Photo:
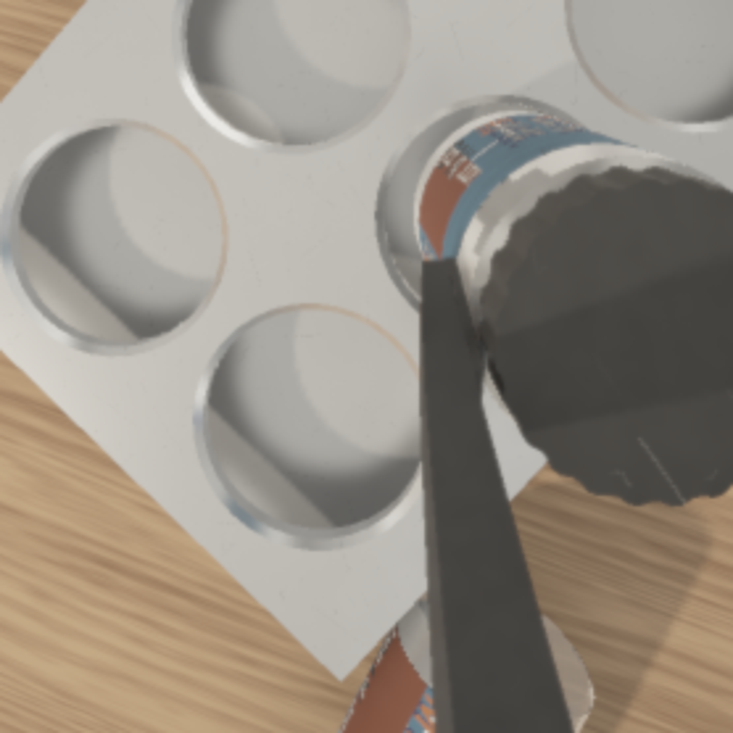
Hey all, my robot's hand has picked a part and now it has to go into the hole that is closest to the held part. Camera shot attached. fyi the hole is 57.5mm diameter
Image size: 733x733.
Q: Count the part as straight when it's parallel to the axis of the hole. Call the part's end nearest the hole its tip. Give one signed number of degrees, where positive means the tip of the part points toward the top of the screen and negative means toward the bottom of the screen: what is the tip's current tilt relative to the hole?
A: 4.3

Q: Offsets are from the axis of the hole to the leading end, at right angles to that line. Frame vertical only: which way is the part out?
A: Toward the top

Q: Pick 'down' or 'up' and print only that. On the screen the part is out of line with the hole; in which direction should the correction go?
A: down

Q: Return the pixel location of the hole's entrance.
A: (500, 219)

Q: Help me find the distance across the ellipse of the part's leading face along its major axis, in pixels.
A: 187

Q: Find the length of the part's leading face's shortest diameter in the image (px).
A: 183

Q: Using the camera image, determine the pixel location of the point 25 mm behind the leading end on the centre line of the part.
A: (540, 234)

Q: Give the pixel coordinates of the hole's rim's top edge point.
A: (499, 102)

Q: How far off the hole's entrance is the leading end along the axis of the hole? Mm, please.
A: Hard to tell from nearly end-on: roughly 0 to 18 mm. A side view would settle it.

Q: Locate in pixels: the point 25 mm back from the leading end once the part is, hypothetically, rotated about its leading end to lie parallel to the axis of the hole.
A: (525, 225)

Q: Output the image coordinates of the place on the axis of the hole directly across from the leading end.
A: (501, 222)

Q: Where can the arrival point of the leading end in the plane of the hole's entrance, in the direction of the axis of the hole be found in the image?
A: (512, 209)

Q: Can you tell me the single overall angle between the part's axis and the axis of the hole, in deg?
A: 8.3
